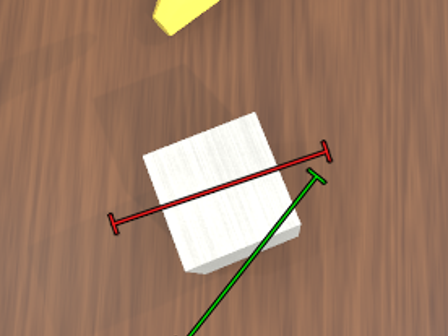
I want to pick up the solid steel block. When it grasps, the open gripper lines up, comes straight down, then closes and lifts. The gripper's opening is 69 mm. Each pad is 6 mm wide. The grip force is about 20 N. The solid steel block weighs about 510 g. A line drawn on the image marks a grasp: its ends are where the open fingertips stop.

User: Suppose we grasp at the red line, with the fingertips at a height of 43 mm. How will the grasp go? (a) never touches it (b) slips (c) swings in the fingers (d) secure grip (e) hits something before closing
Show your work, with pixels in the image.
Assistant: Open fingertips: (113, 224) and (326, 151)
Way in: clear.
The fingers overlap it by 6 mm from their tips.
Width at the pads: 36 mm
Once gripped, the pads press on it head-on.
Weight: about 510 g
Center of mass: (228, 200), 2 mm horizontally from the middle of where it's gripped
The pads can hold that.
Answer: d
